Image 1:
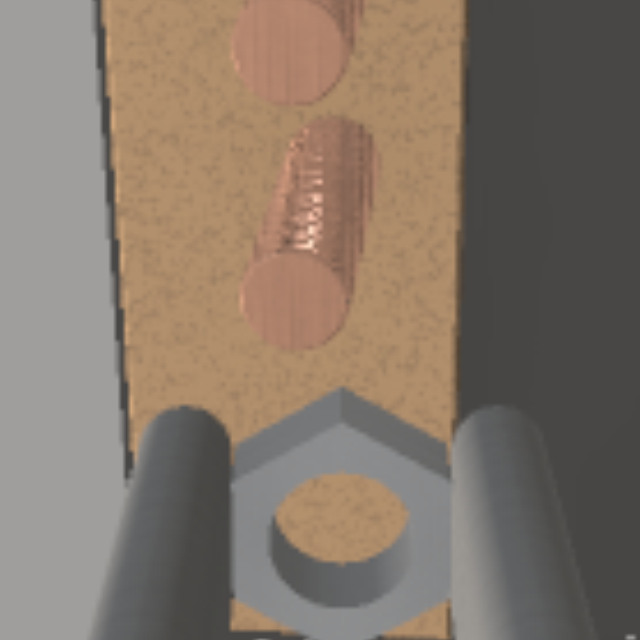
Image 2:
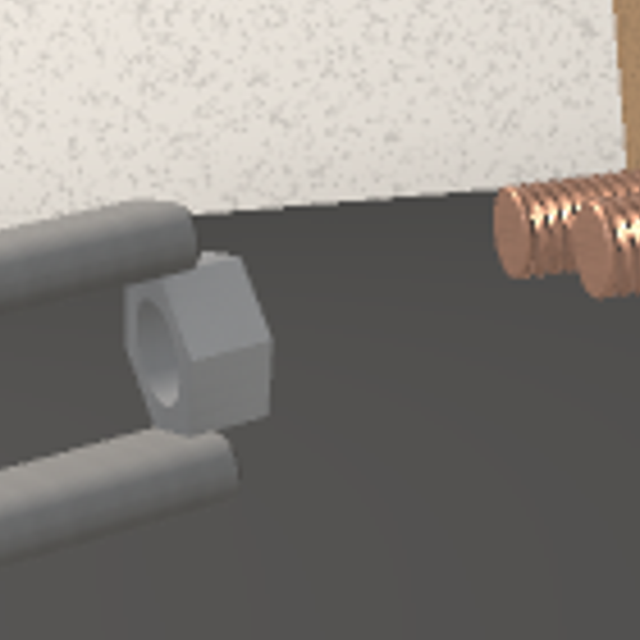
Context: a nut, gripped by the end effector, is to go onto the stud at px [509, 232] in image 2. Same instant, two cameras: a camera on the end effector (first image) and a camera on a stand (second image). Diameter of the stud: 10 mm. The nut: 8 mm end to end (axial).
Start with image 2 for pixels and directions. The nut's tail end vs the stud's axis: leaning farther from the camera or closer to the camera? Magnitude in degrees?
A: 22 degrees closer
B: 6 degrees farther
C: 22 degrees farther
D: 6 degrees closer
D
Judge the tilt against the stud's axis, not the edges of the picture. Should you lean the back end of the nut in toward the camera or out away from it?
away
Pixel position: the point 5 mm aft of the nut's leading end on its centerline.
(191, 344)
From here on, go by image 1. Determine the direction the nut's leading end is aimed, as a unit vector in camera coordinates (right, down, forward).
[0.00, -0.39, 0.92]
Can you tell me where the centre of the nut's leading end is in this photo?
(341, 499)
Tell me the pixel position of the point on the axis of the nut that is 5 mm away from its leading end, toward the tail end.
(341, 523)
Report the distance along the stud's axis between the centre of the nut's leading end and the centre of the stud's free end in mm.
27.7 mm
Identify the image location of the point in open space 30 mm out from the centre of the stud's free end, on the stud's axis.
(249, 460)
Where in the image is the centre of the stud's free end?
(294, 302)
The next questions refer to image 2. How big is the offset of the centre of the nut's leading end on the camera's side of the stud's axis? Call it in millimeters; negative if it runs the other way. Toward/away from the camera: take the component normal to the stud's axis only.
-5.1
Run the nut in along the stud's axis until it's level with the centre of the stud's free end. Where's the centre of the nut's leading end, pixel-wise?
(500, 294)
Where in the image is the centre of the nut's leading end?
(238, 331)
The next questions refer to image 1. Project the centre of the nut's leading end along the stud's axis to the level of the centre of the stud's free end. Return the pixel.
(370, 349)
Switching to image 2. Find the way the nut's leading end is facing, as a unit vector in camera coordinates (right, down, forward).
[0.82, -0.17, 0.54]
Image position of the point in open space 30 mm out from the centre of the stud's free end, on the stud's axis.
(220, 271)
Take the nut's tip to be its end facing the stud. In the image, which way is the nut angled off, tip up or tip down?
Tip up
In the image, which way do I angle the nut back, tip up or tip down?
Tip down
